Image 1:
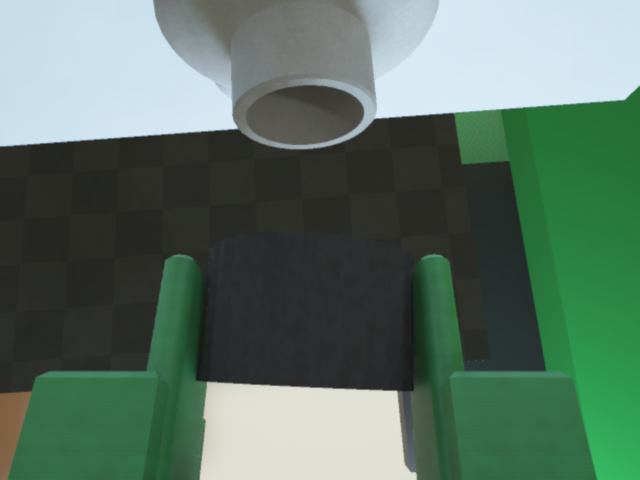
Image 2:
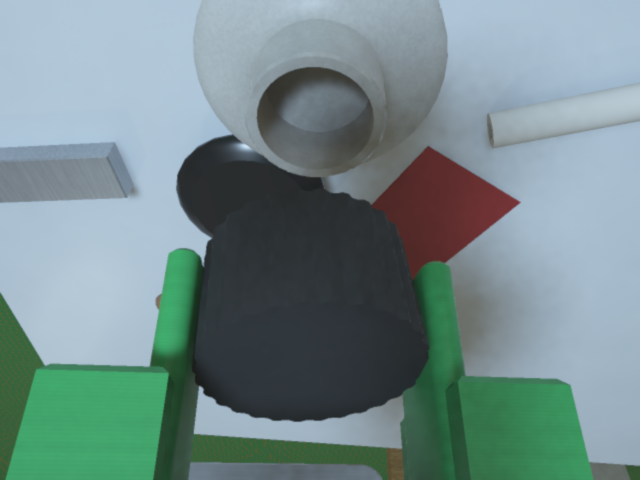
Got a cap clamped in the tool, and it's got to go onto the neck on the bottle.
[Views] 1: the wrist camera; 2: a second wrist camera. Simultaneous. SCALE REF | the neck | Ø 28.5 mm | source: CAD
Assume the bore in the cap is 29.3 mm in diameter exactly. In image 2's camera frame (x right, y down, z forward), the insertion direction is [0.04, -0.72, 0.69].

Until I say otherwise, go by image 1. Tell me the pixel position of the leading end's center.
[311, 259]
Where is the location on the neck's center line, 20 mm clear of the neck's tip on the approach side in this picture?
[311, 214]
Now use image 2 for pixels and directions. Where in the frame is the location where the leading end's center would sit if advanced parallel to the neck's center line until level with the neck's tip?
[313, 155]
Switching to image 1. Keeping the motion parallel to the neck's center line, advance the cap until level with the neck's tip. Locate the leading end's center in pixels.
[301, 96]
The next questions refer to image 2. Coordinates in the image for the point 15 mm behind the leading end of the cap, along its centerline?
[310, 340]
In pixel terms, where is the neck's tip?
[315, 122]
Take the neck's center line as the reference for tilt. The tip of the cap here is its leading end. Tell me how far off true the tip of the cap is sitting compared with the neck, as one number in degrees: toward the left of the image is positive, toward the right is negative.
6.4°
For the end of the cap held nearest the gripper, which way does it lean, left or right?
right
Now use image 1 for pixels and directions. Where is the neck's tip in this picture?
[305, 118]
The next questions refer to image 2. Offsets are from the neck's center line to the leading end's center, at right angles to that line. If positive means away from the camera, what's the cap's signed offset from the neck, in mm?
+8.1 mm
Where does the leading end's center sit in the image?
[305, 263]
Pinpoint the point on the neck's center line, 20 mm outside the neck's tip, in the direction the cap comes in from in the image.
[309, 186]
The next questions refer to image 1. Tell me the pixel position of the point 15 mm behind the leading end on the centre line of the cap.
[306, 351]
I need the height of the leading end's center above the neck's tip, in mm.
30.5
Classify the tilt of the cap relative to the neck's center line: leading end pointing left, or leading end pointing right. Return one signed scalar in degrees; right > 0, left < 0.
6.5
